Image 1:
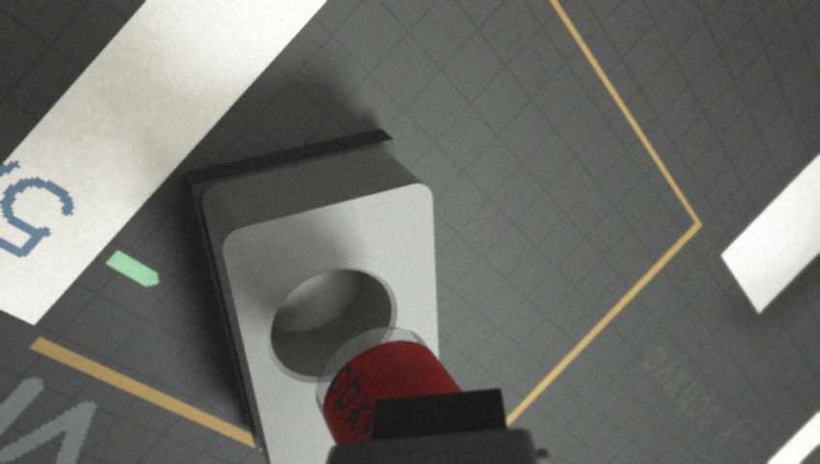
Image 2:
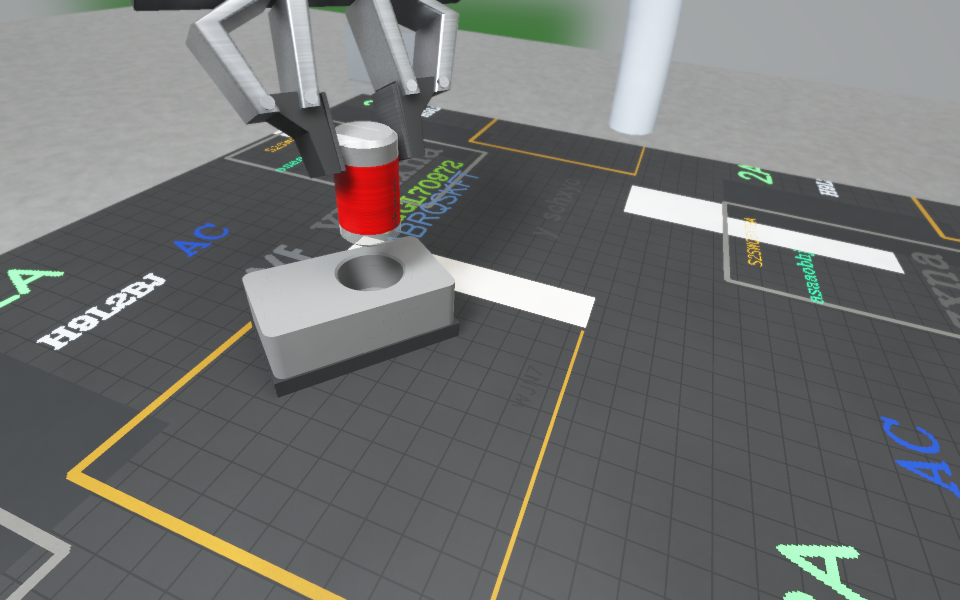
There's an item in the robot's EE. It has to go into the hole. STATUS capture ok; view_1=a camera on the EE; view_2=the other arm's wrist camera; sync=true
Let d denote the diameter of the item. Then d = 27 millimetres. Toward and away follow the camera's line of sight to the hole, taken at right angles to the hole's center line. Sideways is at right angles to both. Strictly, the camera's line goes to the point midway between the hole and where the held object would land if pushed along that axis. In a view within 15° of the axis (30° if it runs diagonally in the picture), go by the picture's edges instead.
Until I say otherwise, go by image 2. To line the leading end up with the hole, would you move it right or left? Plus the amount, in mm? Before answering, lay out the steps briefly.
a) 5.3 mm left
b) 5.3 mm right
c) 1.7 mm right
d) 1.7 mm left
Leading end at (371, 233), hole at (370, 270)
Gap along the axis ≈ 20.8 mm
Pushed straight in, it lands at (374, 271)
Its miss has a component of 3.6 px right
Scale that way ≈ 2.12 px/mm
Offset = 3.6 / 2.12 = 1.7 mm
Answer: d
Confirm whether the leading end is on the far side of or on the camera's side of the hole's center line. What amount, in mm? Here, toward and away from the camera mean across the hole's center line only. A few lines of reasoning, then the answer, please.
Image 2: leading end at (371, 233), hole at (370, 270)
Image 1: leading end at (371, 373), hole at (334, 327)
Let g be the gap along the axis, d the offset away from image 2's camera, and s the offset to the right in image 2
s ≈ 1.7 mm
In image 2 it looks 16.7 mm out along the axis: 0.83 g + 0.56 d = 16.7
In image 1 it looks 12.8 mm out along the axis: 0.65 g - 0.46 d - 0.61 s = 12.8
Solving: g = 20.7 mm, d = -0.8 mm
Answer: camera's side, 0.8 mm
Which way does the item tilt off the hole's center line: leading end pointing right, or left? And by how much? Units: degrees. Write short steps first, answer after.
Leading end at (371, 233)
30 mm back along its center line: (366, 170)
If it were straight, that would be at (366, 170)
The difference has a component of 0.0 px right
At about 2.44 px/mm, that's 0.0 / 2.44 = 0.0 mm
Its rear end leans asin(0.0 / 30) = 0° that way
Answer: 0°
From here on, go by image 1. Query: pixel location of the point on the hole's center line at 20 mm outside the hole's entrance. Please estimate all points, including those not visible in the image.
(364, 377)
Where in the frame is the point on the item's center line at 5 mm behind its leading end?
(380, 387)
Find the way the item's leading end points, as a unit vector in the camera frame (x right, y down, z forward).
[-0.41, -0.45, 0.79]
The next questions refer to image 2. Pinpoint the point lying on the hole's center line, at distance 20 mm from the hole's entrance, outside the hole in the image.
(367, 234)
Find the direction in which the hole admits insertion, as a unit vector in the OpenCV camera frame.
[-0.07, 0.79, 0.61]
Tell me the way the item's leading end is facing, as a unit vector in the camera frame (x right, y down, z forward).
[-0.07, 0.79, 0.61]
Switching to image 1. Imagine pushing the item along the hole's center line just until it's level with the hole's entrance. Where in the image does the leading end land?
(339, 321)
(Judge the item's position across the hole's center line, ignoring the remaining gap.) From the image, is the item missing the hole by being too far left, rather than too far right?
No
